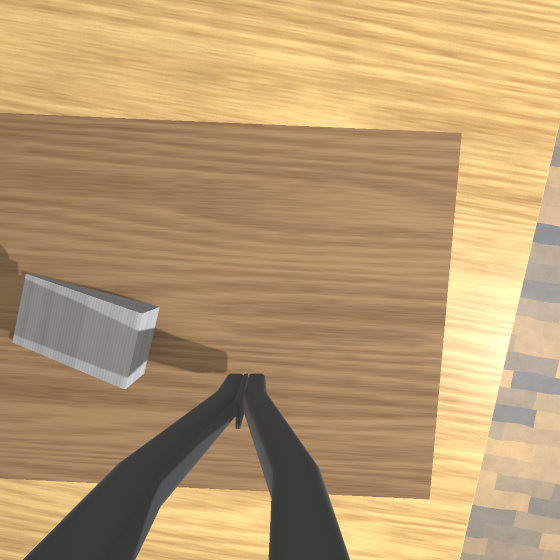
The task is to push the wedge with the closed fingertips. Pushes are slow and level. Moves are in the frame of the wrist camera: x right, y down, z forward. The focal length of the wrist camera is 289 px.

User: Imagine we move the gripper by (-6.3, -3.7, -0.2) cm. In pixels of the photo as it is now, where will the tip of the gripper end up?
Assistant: (124, 316)

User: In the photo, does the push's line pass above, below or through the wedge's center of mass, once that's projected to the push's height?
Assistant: Above it

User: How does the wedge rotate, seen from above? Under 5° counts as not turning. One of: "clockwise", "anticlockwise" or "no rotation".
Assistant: anticlockwise
